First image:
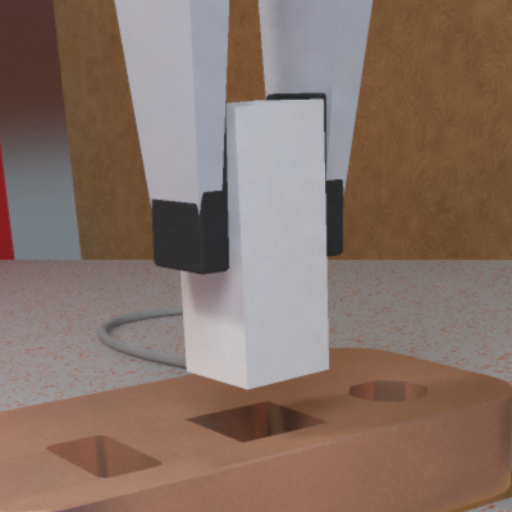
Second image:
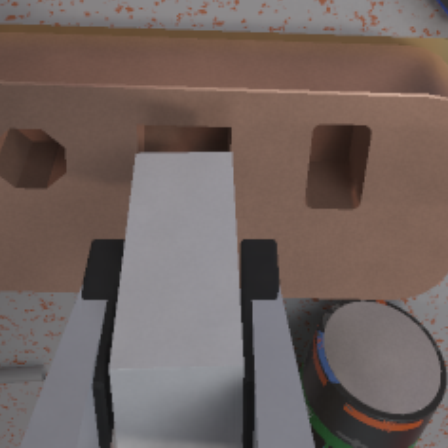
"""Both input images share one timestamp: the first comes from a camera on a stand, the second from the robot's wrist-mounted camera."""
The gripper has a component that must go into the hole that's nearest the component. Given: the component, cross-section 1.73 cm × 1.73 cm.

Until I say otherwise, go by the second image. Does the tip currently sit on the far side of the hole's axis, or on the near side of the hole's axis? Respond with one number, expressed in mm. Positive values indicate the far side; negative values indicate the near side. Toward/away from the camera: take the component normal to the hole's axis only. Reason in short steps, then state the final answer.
The second image: tip at (185, 189), hole at (183, 163)
The first image: tip at (257, 370), hole at (255, 420)
Let g be the gap along the axis, d the offset away from the second image's camera, and s the offset to the right in the second image
s ≈ 0.6 mm
In the second image it looks 4.7 mm out along the axis: 0.63 g + 0.77 d = 4.7
In the first image it looks 8.6 mm out along the axis: 0.96 g + 0.24 d - 0.15 s = 8.6
Solving: g = 9.5 mm, d = -1.6 mm
Final answer: -1.6
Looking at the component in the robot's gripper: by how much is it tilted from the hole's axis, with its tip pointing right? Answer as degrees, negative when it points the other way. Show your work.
Tip at (185, 189)
30 mm back along its center line: (181, 326)
If it were straight, that would be at (177, 326)
The difference has a component of 4.0 px right
At about 6.71 px/mm, that's 4.0 / 6.71 = 0.6 mm
Its back end leans asin(0.6 / 30) = 1° that way, so its tip points left
Final answer: -1
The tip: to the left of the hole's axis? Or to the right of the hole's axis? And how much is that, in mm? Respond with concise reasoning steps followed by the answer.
Tip at (185, 189), hole at (183, 163)
Gap along the axis ≈ 9.5 mm
Pushed straight in, it lands at (187, 157)
Its miss has a component of 3.0 px right
Scale that way ≈ 5.1 px/mm
Offset = 3.0 / 5.1 = 0.6 mm
Final answer: Right, 0.6 mm
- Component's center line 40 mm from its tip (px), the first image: (246, 125)
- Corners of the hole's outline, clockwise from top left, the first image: (184, 419), (267, 401), (329, 422), (242, 442)
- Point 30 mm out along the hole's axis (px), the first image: (251, 247)
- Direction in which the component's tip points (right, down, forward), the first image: [0.06, 0.94, 0.34]
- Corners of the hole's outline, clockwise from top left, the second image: (137, 124), (232, 127), (227, 200), (137, 198)
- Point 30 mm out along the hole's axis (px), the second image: (175, 284)
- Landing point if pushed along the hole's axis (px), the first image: (258, 423)
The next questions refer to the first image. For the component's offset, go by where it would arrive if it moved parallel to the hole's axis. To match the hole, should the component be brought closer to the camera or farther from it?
Farther
